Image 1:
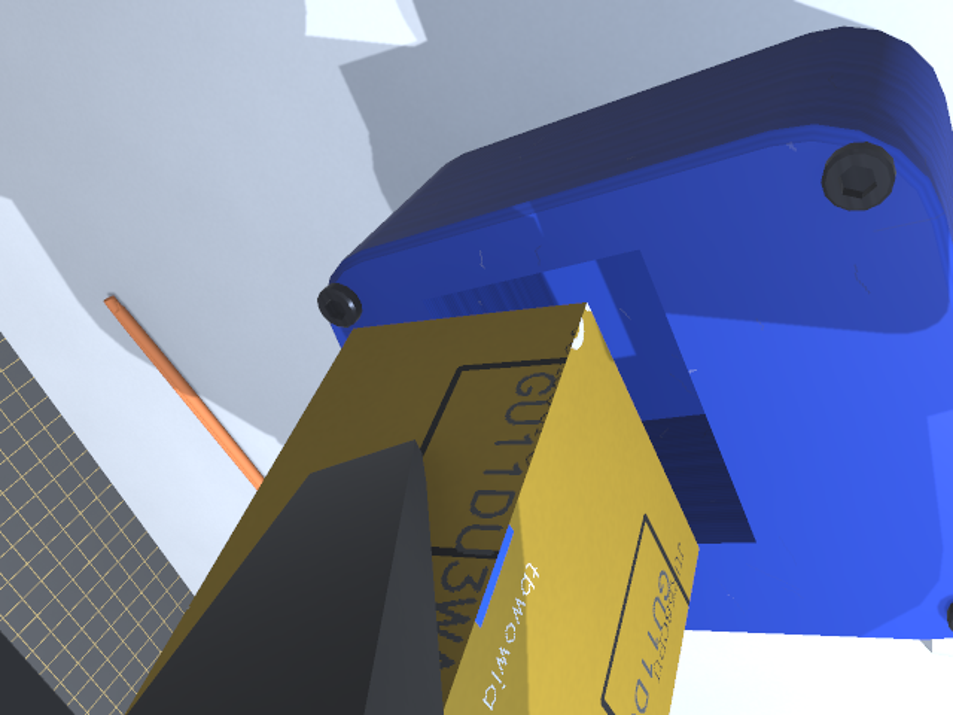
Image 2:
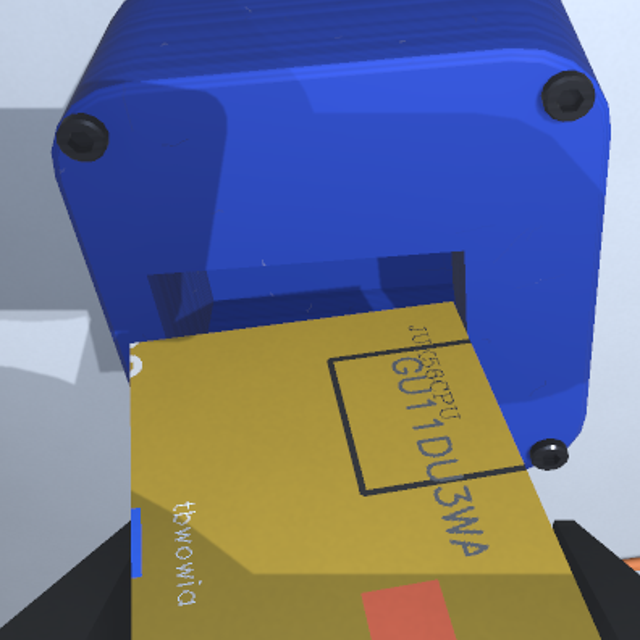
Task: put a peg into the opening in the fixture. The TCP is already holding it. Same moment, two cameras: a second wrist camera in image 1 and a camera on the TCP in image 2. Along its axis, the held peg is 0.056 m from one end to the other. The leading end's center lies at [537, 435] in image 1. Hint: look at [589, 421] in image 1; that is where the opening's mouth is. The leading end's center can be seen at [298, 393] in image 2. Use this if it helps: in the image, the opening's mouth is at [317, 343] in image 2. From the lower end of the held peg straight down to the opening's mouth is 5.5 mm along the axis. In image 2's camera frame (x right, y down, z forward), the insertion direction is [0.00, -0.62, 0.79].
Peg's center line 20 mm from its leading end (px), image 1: [482, 589]
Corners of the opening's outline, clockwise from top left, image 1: [422, 300], [639, 249], [756, 542], [553, 546]
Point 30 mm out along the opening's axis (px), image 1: [492, 621]
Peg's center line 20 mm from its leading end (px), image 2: [323, 516]
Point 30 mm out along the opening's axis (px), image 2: [308, 532]
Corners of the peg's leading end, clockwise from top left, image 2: [141, 342], [440, 303], [430, 435], [167, 476]
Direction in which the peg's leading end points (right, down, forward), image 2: [-0.19, -0.60, 0.78]
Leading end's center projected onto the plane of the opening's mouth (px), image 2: [300, 364]
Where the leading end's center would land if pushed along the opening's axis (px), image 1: [553, 406]
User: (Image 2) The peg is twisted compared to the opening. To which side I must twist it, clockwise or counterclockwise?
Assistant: Counterclockwise
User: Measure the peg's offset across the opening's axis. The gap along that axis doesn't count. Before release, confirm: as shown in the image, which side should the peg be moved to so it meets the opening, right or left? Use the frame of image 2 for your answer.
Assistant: Right
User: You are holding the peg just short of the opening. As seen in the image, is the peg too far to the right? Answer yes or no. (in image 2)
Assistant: No
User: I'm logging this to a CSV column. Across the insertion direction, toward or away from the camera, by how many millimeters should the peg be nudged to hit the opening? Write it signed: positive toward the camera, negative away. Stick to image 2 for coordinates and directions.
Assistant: 4
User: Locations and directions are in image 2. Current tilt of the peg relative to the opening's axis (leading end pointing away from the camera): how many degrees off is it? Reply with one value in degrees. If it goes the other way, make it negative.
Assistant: 1
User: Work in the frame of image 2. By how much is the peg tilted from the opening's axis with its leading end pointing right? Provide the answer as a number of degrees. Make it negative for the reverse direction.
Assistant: -11
